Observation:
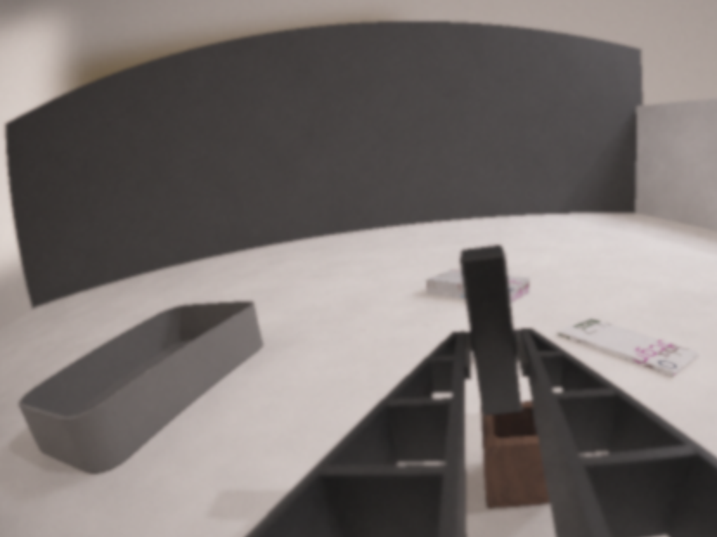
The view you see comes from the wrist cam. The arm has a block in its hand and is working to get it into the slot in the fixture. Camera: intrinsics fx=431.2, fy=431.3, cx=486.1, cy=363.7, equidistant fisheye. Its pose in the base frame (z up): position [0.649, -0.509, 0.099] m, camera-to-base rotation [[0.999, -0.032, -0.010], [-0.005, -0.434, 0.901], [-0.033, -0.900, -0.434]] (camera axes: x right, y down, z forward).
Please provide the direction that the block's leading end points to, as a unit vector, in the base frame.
[0.09, 0.01, -1.00]
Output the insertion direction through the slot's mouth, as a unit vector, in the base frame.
[0.00, 0.00, -1.00]
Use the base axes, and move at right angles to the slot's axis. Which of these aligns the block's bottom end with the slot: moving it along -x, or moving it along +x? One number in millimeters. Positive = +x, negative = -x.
4.2
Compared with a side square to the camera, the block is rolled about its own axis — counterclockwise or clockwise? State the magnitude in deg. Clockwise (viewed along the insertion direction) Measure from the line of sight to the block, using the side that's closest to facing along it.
0°
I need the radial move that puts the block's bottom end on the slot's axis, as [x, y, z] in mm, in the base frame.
[4.2, -0.2, 0.0]
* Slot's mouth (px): (515, 421)
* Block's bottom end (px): (500, 401)
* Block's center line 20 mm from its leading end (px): (492, 338)
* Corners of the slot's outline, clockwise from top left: (490, 408), (533, 405), (542, 435), (494, 438)
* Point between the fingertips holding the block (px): (492, 336)
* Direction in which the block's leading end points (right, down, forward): [0.12, 0.89, 0.44]
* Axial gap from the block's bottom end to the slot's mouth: 6.9 mm
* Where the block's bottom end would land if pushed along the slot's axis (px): (501, 421)
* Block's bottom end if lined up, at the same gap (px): (515, 401)
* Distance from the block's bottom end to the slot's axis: 4.2 mm
